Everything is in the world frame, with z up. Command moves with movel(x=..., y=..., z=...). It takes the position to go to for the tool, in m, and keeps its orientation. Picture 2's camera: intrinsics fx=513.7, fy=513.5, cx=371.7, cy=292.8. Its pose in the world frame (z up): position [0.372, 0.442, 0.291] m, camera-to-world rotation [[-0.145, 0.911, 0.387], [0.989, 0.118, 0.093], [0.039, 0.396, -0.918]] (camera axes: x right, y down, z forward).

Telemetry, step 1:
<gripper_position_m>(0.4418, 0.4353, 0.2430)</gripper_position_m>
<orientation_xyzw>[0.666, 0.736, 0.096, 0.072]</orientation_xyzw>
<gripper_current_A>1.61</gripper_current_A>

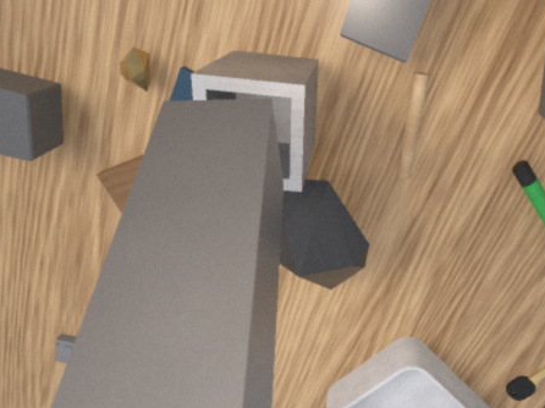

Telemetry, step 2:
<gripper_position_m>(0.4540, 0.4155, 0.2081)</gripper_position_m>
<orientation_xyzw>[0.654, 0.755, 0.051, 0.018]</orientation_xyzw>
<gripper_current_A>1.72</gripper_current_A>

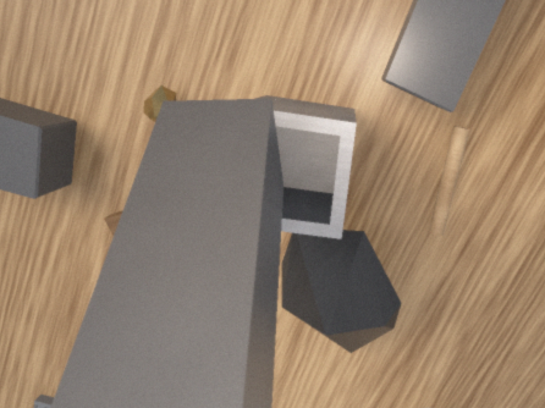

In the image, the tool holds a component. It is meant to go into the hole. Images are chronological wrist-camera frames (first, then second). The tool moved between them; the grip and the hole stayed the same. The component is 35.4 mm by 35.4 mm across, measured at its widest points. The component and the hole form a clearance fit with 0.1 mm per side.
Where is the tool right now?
(0.4540, 0.4155, 0.2081)
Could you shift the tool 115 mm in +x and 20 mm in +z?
movel(x=0.5690, y=0.4155, z=0.2281)
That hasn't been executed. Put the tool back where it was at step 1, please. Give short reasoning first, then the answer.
Now at (0.4540, 0.4155, 0.2081)
Move by (-0.0122, 0.0198, 0.0349)
x: 0.4540 - 0.0122 = 0.4418
y: 0.4155 + 0.0198 = 0.4353
z: 0.2081 + 0.0349 = 0.2430
Answer: movel(x=0.4418, y=0.4353, z=0.2430)
